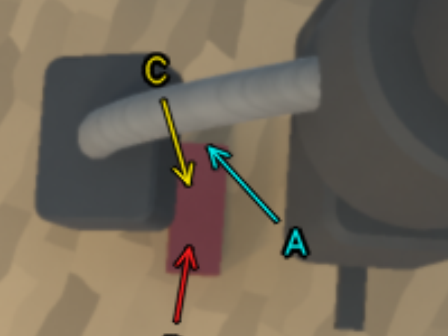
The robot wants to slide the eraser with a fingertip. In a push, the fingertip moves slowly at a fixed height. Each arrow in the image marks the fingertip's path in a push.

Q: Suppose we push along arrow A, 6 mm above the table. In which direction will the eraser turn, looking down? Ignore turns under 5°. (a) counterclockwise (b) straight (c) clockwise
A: a
